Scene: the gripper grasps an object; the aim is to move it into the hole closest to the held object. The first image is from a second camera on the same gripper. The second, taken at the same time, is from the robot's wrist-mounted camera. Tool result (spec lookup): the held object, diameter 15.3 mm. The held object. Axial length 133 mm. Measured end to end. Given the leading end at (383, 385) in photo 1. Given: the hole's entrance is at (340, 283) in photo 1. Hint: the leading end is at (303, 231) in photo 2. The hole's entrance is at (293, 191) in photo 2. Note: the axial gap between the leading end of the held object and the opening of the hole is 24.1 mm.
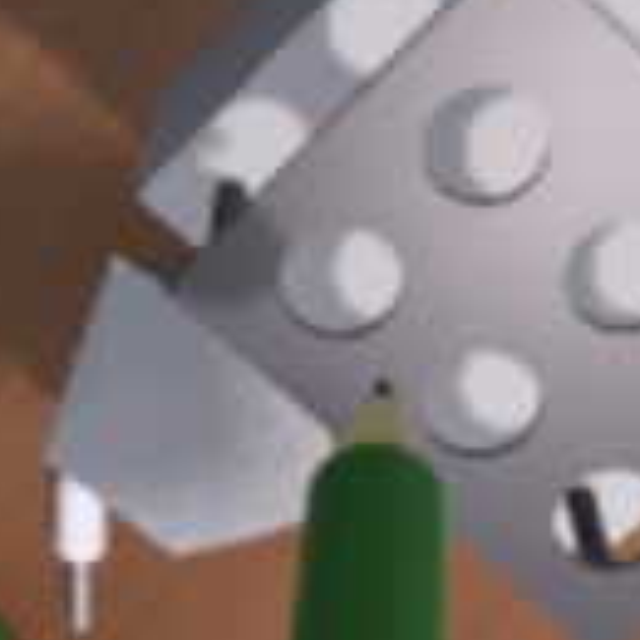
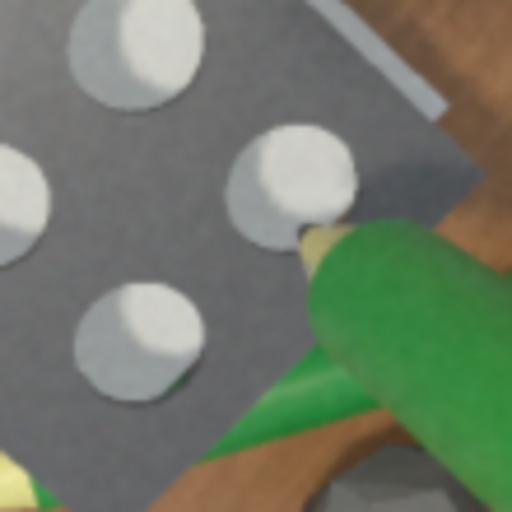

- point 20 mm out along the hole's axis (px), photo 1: (342, 351)
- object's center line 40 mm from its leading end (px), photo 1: (371, 581)
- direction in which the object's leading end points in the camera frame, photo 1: [0.12, -0.48, 0.87]
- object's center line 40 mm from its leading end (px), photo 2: (445, 343)
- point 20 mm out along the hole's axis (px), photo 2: (337, 240)
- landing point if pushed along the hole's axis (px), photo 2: (253, 172)
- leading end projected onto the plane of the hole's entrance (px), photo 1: (377, 300)
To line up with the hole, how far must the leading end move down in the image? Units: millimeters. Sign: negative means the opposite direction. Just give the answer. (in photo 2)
+2.4
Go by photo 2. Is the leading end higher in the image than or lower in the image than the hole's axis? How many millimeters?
higher, 2.4 mm
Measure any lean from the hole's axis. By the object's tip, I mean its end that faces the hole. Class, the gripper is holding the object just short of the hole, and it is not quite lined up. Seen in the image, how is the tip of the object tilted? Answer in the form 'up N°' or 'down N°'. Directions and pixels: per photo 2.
down 3°
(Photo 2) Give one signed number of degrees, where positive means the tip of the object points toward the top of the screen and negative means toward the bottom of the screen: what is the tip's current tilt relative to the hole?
-3
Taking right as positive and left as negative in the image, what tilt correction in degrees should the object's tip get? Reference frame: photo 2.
3°
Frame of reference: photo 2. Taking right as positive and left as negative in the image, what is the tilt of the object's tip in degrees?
-3°
